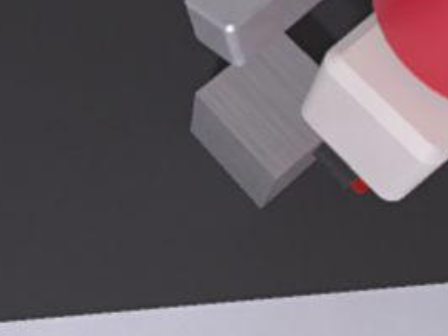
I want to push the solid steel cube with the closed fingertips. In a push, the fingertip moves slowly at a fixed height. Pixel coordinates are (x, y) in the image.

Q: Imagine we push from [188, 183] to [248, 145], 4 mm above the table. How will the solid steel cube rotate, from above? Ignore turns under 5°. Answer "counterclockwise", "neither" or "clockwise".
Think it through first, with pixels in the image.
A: In the image, it goes mostly right.
The center of mass is at [269, 119]. Projected to the push's height, it's at [263, 134].
The push's line passes through the center of mass.
Pushing right, through the center of mass, slides it with almost no turn.
Answer: neither
